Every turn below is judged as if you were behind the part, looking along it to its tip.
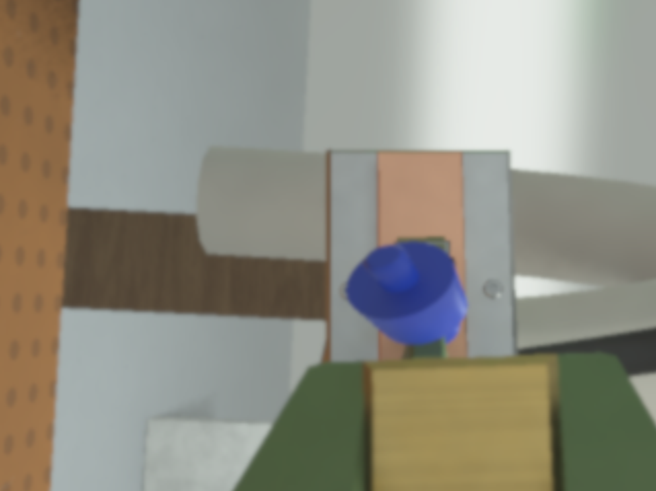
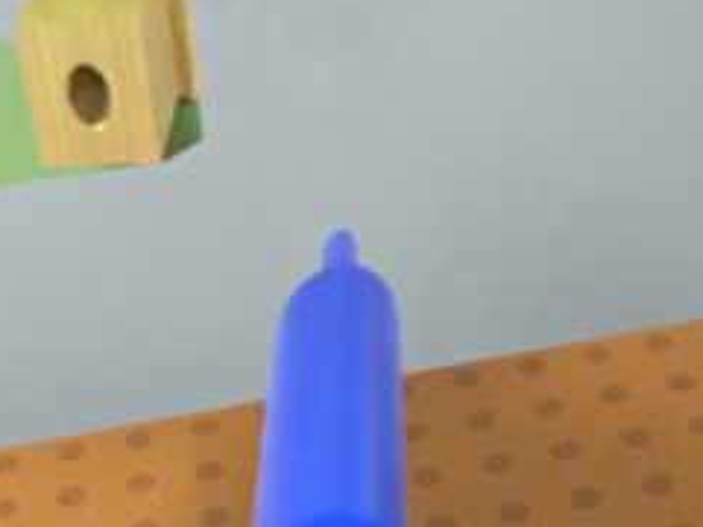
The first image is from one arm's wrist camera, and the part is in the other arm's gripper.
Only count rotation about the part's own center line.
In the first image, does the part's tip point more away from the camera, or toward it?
toward
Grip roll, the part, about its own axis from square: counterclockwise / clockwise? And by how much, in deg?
clockwise, 16°
